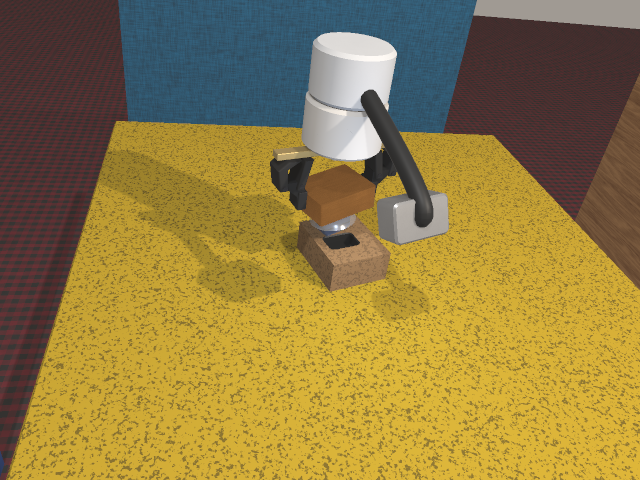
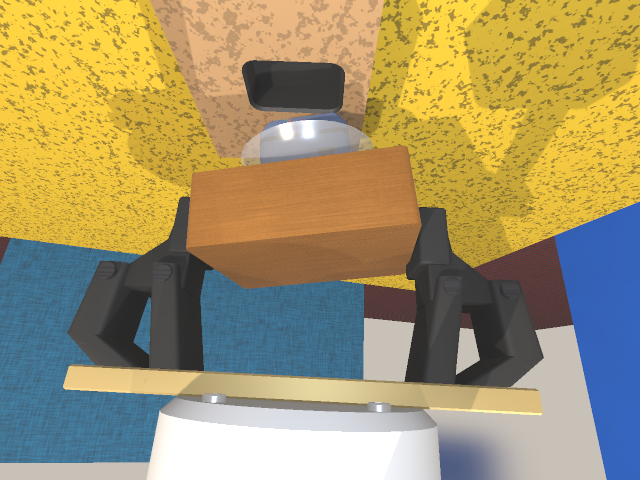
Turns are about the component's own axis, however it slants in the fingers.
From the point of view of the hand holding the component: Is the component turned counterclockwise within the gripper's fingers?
yes
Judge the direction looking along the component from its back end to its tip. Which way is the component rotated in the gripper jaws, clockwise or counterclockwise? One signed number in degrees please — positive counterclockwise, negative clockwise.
8
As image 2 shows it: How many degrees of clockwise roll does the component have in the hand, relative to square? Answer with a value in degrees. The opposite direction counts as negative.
-8
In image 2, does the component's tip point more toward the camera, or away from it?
away
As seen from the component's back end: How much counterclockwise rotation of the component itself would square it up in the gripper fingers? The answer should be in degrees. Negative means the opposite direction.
-8
